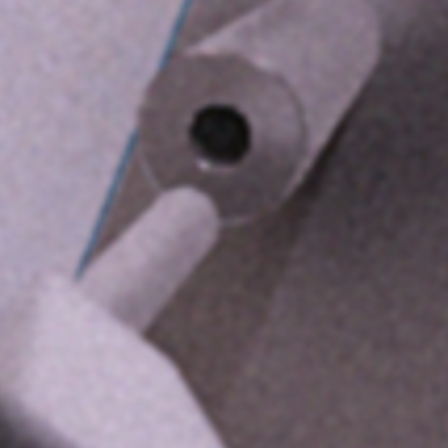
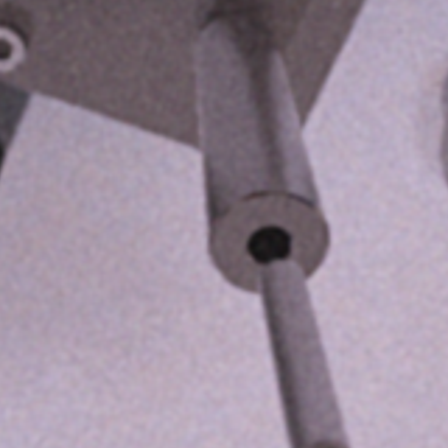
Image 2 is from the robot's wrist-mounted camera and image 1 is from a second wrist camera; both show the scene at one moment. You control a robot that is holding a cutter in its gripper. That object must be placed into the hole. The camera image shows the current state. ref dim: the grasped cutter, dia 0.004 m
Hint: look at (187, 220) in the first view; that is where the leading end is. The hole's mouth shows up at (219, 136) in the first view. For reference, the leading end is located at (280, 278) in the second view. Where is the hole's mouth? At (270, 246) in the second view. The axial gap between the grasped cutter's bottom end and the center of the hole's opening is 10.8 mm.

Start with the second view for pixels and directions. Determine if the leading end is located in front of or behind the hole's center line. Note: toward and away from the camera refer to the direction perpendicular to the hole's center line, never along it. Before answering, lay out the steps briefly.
The second view: leading end at (280, 278), hole at (270, 246)
The first view: leading end at (187, 220), hole at (219, 136)
Let g be the gap along the axis, d the offset away from the second view's camera, and s the offset to the right in the second view
s ≈ 0.4 mm
In the second view it looks 2.9 mm out along the axis: 0.51 g + 0.86 d = 2.9
In the first view it looks 4.8 mm out along the axis: 0.26 g - 0.54 d + 0.8 s = 4.8
Solving: g = 10.9 mm, d = -3.1 mm
So: In front

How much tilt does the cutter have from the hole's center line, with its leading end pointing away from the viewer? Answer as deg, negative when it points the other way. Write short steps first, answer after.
If it were straight, the cutter would be seen about 32° from end-on
It's seen about 32° from end-on
Its back end leans 32 - 32 = 0°
So: 0
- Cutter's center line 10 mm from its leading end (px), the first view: (144, 267)
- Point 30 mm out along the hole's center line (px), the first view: (100, 249)
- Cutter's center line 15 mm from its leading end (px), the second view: (304, 383)
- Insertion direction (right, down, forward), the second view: [-0.25, -0.45, 0.86]
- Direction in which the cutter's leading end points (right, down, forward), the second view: [-0.27, -0.43, 0.86]
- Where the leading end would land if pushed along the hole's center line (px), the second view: (269, 218)
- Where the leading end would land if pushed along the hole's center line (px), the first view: (221, 182)

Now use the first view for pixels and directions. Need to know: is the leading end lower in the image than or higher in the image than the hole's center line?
Lower

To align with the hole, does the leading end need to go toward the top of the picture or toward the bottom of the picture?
Up
